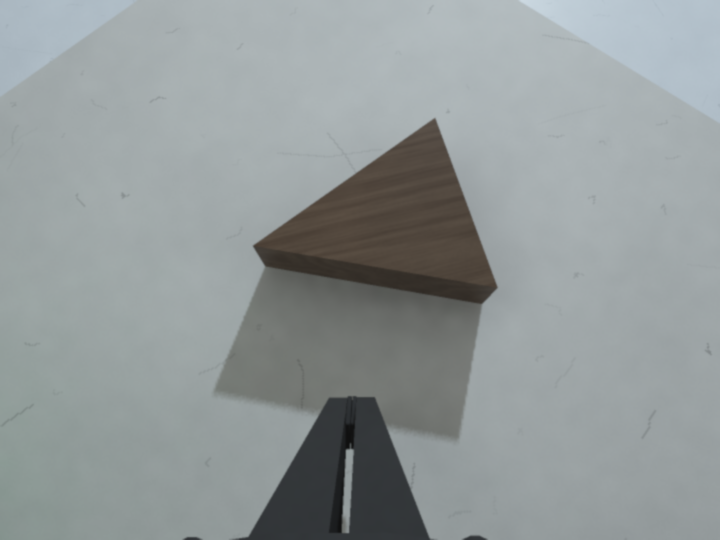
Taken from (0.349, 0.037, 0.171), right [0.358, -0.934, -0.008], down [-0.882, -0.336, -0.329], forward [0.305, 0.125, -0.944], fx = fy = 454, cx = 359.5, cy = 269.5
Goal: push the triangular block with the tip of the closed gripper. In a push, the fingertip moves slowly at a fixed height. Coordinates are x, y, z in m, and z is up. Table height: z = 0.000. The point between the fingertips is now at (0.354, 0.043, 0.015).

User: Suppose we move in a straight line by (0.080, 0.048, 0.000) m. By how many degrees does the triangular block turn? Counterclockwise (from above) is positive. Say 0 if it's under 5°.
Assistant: -49

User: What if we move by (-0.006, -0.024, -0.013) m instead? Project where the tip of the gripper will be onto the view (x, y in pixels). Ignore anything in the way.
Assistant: (409, 452)
